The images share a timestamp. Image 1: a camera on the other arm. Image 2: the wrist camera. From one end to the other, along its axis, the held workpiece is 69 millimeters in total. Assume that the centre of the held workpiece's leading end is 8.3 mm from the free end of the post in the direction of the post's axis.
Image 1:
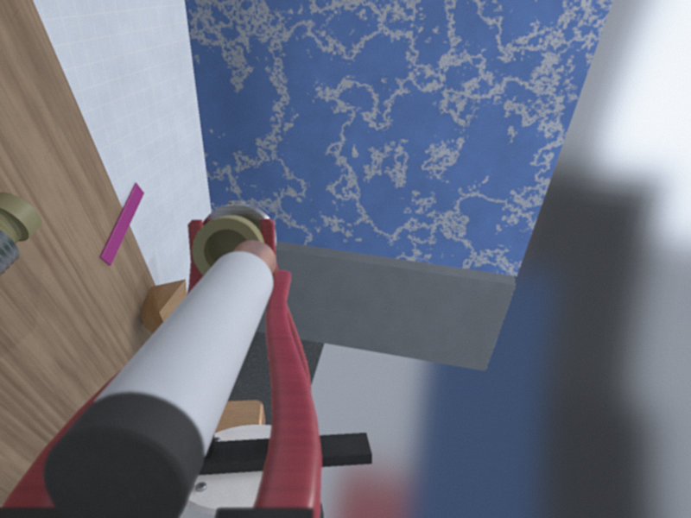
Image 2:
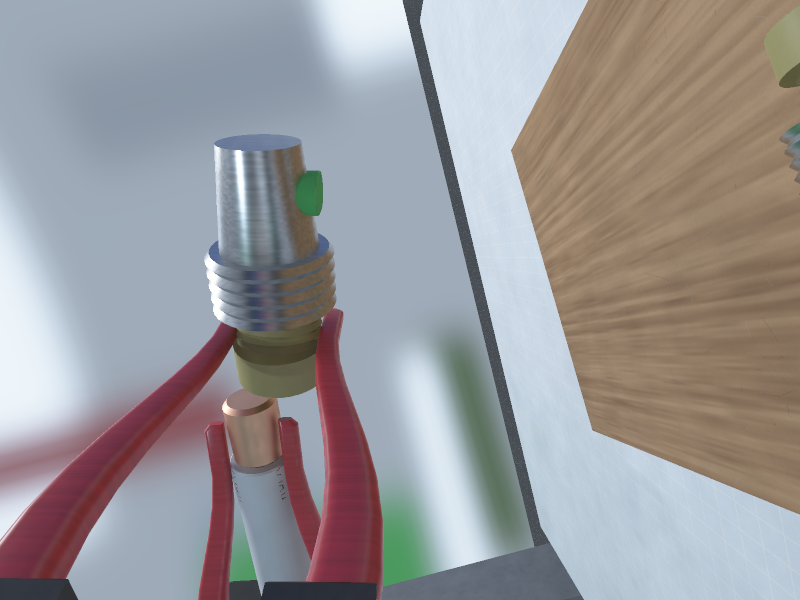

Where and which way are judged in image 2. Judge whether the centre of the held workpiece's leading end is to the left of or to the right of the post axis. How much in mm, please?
right, 12.0 mm
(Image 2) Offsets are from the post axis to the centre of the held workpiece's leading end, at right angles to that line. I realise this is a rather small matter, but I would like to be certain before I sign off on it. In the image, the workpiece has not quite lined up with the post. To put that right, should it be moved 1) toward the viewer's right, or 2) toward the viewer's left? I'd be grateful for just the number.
2
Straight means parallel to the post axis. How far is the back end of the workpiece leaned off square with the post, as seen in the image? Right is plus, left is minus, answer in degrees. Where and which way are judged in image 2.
3°
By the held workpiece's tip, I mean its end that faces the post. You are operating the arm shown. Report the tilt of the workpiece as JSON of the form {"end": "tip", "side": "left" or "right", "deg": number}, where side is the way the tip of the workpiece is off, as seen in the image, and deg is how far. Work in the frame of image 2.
{"end": "tip", "side": "left", "deg": 3}
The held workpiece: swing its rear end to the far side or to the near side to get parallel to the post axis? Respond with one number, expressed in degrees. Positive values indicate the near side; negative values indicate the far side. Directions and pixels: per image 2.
-9
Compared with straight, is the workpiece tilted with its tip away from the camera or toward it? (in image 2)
It's tilted with its tip away from the camera.
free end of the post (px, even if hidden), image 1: [254, 260]
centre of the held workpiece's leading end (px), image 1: [227, 252]
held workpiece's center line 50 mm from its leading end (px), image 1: [243, 236]
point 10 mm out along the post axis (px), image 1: [259, 252]
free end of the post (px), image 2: [248, 397]
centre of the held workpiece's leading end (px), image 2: [284, 370]
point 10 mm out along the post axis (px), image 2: [243, 369]
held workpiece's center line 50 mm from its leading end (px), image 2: [266, 216]
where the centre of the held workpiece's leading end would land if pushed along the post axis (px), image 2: [288, 393]
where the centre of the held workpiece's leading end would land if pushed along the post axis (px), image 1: [222, 258]
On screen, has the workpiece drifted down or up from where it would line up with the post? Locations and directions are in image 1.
Up
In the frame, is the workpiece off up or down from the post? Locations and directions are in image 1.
up
